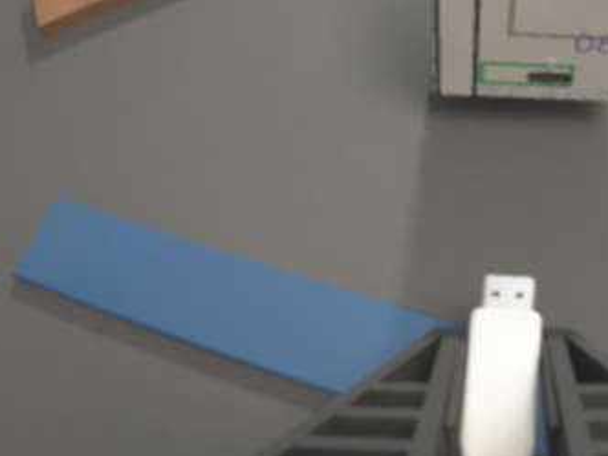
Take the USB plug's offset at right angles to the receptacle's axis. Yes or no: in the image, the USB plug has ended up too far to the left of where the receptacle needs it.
Yes

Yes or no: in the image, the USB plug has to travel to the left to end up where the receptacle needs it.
No

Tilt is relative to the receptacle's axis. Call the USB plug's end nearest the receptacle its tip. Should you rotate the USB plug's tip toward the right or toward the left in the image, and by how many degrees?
Toward the left, 3°

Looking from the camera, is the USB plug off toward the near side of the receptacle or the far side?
Near side

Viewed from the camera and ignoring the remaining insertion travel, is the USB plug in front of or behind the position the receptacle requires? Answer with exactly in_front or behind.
in_front
